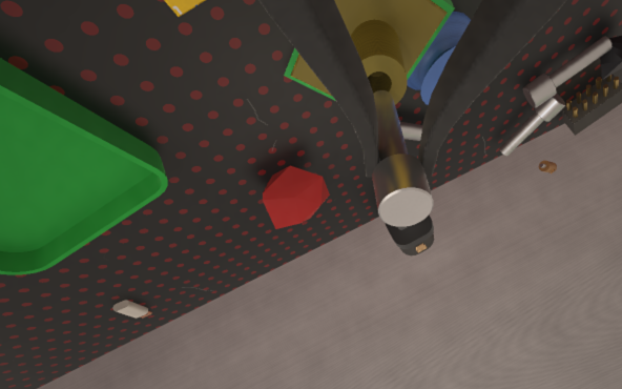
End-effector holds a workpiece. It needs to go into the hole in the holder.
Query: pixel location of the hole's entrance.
[378, 84]
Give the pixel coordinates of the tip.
[380, 101]
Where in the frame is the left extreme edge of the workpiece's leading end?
[370, 103]
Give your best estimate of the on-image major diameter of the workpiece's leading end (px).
22 px
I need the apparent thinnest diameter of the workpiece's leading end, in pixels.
20 px
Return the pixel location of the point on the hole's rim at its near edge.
[377, 71]
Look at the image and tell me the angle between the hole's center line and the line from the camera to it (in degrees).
30°
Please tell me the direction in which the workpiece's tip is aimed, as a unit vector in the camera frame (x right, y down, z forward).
[-0.14, -0.81, 0.57]
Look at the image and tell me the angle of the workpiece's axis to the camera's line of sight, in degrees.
33°
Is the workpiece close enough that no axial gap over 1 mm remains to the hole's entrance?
No
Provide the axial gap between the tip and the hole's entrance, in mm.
3.7 mm
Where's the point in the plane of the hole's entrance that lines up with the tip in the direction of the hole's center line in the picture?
[380, 95]
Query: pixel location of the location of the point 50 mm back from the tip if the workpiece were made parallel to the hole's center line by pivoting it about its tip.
[392, 199]
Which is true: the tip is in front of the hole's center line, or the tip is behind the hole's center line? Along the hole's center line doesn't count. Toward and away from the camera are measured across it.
Behind
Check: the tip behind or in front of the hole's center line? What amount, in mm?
Behind, 4.4 mm
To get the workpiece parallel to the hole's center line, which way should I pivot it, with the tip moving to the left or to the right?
Right
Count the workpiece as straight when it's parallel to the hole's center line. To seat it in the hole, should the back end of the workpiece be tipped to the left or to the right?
left
